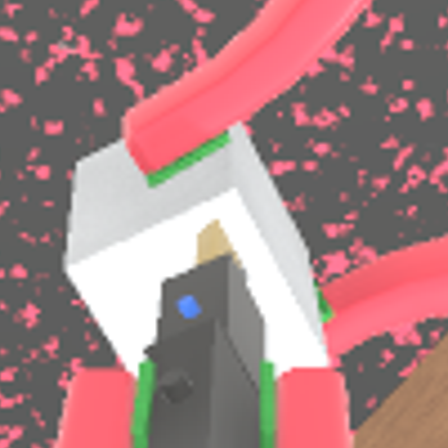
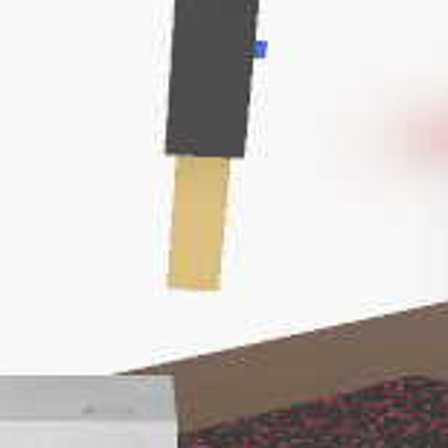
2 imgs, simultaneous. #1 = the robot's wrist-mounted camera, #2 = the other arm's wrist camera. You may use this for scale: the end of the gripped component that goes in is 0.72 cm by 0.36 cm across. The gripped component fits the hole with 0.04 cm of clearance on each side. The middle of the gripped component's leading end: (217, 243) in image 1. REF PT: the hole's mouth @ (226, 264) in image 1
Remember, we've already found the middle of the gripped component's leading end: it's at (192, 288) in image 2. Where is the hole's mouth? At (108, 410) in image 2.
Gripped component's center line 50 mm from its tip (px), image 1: (207, 435)
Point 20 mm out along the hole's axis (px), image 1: (231, 329)
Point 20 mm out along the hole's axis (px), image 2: (107, 274)
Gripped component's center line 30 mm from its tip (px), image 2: (211, 50)
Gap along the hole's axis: 18.6 mm
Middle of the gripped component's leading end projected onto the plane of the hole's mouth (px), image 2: (189, 417)
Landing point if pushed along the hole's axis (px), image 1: (212, 187)

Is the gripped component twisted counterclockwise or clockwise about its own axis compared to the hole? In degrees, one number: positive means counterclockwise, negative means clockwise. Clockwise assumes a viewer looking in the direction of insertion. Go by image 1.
-1

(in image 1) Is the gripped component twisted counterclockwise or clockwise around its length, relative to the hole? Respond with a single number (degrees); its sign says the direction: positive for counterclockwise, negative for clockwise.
-1

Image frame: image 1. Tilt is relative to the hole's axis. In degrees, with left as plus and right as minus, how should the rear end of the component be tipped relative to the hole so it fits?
-3°

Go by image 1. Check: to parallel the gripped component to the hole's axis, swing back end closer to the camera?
No

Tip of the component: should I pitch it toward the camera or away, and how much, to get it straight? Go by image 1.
Toward, 2°

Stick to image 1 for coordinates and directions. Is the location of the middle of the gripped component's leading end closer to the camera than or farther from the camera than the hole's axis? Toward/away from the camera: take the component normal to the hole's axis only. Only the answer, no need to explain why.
Closer

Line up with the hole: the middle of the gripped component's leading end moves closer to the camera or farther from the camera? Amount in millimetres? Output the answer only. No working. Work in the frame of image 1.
Farther, 12.5 mm

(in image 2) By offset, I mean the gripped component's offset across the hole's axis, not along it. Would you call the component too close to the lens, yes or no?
Yes

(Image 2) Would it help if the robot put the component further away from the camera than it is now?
Yes
